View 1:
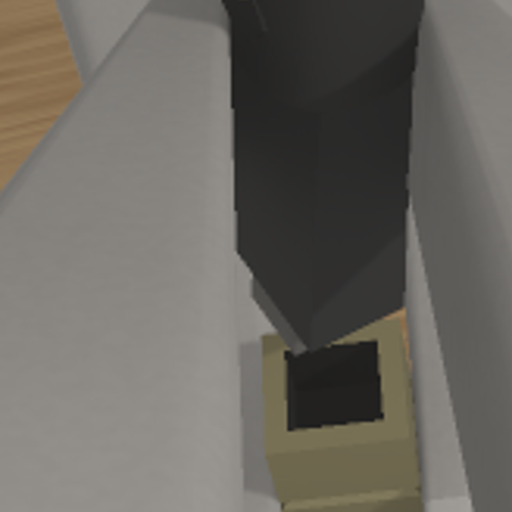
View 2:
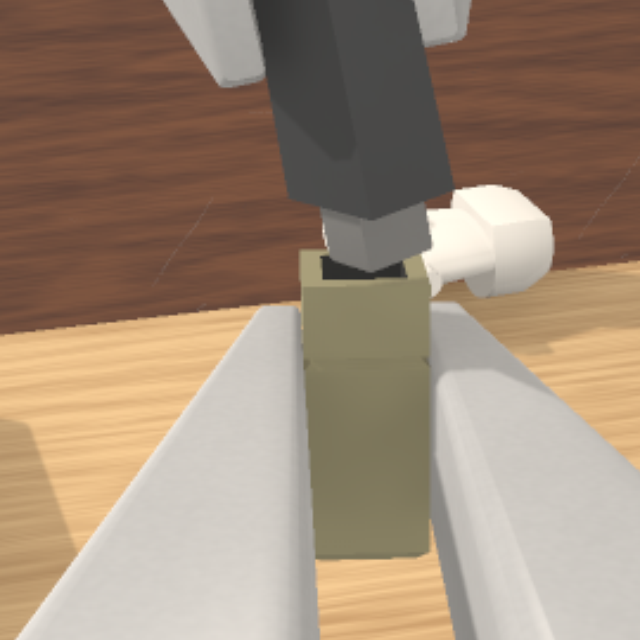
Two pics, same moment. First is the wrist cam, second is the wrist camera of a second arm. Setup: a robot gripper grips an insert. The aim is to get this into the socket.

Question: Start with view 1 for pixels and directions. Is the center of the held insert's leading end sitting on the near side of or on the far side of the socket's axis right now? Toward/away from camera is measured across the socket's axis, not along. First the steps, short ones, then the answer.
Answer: View 1: leading end at (308, 311), socket at (333, 384)
View 2: leading end at (381, 255), socket at (363, 266)
Let g be the gap along the axis, d the offset away from view 1's camera, and s the offset to the right in view 1
s ≈ -0.4 mm
In view 1 it looks 5.3 mm out along the axis: 0.59 g + 0.81 d = 5.3
In view 2 it looks 0.9 mm out along the axis: 0.95 g - 0.29 d - 0.07 s = 0.9
Solving: g = 2.4 mm, d = 4.8 mm
Final answer: far side

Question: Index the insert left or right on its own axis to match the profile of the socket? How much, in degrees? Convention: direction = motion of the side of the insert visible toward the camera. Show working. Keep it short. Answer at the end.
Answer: Across its leading end, its midline runs from (272, 328) to (343, 295)
Matched to the socket, that would run from (267, 312) to (349, 311)
So it's rolled about 29° right
Final answer: left, 29 degrees

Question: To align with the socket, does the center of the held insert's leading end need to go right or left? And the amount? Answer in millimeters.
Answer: right, 0.4 mm

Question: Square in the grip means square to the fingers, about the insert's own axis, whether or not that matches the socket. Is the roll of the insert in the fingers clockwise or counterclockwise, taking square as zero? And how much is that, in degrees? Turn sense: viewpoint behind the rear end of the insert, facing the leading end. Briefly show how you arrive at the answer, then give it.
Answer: Across its leading end, its midline runs from (272, 328) to (343, 295)
Square in the fingers, that would run from (267, 312) to (349, 311)
So it's rolled about 29° counterclockwise
Final answer: counterclockwise, 29 degrees
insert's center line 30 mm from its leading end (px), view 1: (320, 14)
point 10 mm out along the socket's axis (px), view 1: (310, 297)
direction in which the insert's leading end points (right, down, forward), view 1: [0.00, 0.78, 0.62]
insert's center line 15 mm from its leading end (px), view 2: (344, 70)
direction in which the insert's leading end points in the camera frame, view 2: [0.20, 0.95, 0.24]
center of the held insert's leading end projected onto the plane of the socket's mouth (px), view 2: (381, 284)
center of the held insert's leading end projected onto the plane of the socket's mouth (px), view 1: (313, 331)
